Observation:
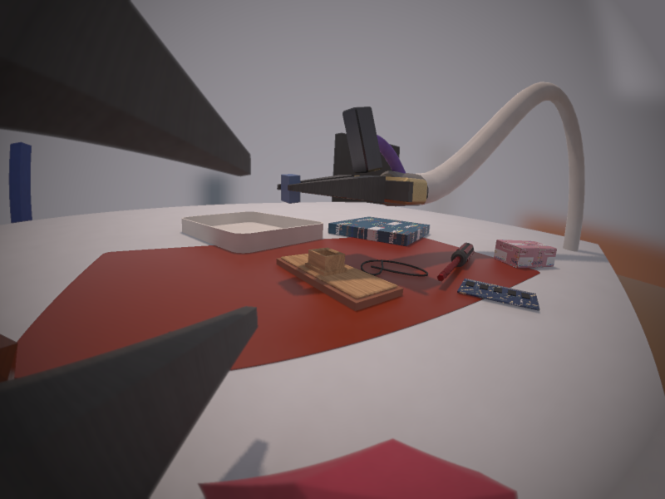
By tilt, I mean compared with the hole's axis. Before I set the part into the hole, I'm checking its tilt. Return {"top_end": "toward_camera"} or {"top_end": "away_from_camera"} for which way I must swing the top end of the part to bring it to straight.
{"top_end": "away_from_camera"}
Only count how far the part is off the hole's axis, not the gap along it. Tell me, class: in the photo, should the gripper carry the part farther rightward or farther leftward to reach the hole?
It should carry it farther rightward.
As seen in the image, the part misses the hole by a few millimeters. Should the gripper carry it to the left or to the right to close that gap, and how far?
To the right, 32.9 mm
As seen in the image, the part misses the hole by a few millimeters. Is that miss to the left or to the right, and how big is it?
To the left, 32.9 mm
